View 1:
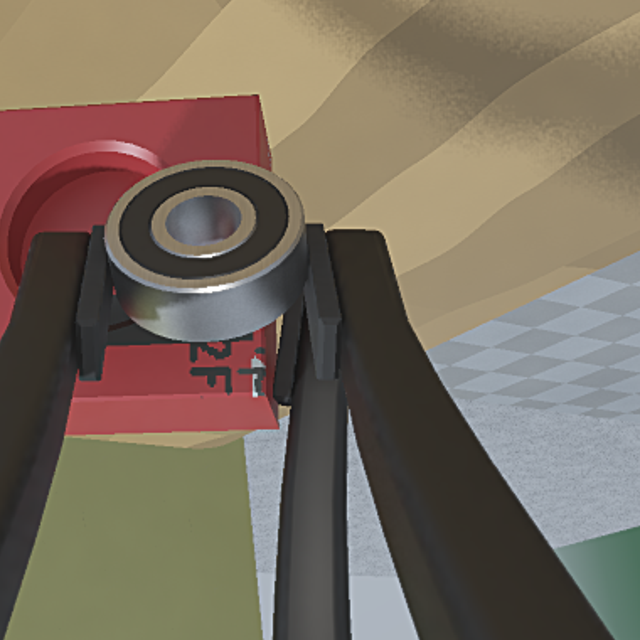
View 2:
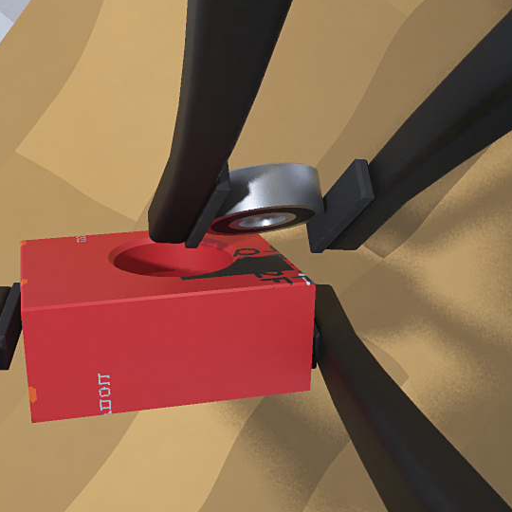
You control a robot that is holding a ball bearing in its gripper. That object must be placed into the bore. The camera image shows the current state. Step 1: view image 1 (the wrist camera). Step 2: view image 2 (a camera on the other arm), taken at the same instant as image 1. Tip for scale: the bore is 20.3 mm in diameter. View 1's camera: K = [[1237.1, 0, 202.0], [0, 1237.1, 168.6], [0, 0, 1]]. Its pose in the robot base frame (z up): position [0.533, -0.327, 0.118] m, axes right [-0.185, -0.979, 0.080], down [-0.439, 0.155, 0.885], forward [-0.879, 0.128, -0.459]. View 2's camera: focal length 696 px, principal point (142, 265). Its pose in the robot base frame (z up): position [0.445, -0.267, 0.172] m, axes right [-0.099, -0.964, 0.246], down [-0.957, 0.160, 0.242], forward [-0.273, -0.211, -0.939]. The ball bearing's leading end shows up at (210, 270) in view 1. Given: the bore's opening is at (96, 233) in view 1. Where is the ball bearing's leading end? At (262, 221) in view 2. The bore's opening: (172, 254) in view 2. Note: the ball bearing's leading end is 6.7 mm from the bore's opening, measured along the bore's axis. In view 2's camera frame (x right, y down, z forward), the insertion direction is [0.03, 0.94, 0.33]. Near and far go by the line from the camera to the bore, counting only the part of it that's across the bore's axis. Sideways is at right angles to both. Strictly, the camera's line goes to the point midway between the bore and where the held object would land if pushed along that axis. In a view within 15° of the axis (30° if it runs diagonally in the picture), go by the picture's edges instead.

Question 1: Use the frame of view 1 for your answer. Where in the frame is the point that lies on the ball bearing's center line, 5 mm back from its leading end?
(205, 233)
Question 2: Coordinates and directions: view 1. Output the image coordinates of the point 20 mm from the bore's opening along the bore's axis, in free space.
(51, 163)
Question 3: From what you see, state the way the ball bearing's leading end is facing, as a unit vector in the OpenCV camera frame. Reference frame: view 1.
[0.11, 0.78, 0.61]
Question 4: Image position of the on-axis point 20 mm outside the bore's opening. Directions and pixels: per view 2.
(170, 136)
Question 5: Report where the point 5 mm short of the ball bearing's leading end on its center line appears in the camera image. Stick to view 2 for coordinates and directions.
(258, 191)
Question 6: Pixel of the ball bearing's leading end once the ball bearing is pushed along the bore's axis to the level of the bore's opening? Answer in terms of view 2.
(261, 260)
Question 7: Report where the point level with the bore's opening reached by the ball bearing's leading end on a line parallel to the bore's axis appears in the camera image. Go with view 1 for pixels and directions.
(218, 289)
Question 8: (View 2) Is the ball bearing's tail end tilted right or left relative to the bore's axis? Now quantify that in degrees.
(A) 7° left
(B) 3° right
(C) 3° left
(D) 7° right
A
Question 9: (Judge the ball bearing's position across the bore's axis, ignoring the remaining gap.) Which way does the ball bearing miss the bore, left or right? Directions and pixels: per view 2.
right
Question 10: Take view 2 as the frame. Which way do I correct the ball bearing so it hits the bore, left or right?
left
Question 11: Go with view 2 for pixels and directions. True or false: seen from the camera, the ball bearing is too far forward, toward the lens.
True
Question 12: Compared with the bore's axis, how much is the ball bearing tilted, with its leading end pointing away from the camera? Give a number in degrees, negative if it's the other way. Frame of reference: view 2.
-28
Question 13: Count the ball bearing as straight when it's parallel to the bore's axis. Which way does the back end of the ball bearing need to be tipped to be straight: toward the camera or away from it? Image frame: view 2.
The back end needs to be tipped toward the camera.
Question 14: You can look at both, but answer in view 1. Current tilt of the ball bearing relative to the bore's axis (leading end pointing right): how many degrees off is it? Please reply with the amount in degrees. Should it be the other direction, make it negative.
-13
